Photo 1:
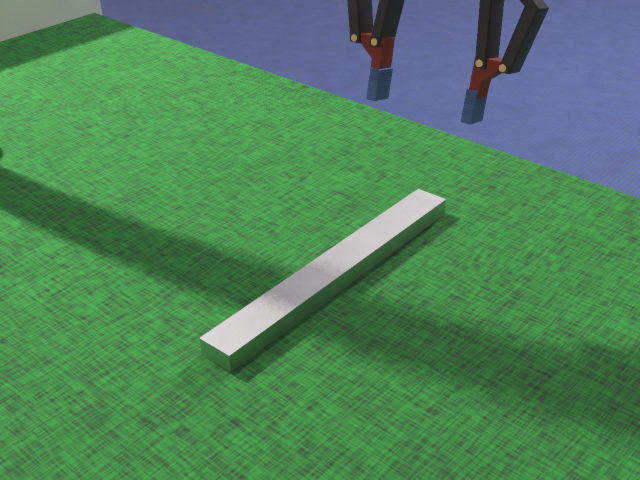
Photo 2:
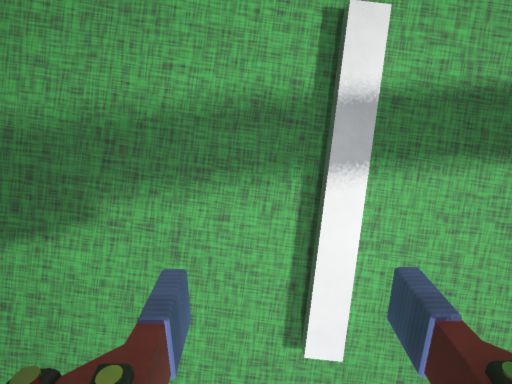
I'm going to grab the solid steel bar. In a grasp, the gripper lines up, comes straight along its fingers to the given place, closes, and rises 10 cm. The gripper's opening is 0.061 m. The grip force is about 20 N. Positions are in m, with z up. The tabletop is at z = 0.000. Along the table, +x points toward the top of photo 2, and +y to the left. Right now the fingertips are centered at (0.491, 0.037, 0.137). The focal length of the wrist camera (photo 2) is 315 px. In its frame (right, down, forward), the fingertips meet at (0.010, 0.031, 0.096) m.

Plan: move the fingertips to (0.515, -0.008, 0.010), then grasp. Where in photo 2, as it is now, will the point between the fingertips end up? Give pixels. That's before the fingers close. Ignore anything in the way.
(334, 189)

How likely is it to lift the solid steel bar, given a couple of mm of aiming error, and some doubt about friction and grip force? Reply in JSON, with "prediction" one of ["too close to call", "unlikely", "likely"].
{"prediction": "too close to call"}

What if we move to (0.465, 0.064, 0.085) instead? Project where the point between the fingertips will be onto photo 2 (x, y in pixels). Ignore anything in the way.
(220, 304)

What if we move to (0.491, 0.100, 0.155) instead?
(46, 322)

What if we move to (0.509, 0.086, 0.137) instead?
(126, 236)

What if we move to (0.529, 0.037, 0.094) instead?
(279, 170)

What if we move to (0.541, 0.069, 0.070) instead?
(213, 145)

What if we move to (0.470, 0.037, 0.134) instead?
(288, 353)

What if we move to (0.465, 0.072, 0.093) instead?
(202, 311)
